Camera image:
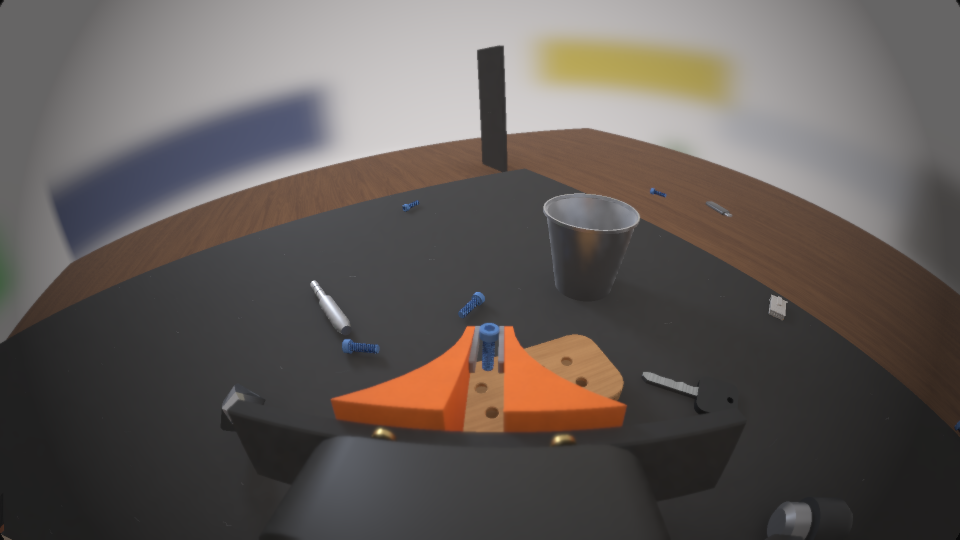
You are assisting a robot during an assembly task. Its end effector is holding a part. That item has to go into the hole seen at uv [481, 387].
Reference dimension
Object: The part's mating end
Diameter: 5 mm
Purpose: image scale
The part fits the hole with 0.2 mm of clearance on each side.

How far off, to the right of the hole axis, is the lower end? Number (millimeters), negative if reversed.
3

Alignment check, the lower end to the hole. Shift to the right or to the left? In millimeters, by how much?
3 mm left

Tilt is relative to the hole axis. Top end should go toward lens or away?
toward

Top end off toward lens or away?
away

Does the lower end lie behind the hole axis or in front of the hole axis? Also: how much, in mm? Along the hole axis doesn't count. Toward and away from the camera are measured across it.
4 mm behind

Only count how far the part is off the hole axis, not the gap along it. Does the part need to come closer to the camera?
Yes.
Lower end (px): (487, 367)
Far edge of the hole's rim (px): (481, 383)
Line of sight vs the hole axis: 38.4 degrees
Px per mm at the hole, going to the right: 2.4
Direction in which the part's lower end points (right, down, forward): [-0.02, 0.89, 0.45]
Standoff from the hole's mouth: 9 mm
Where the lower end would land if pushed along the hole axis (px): (488, 380)
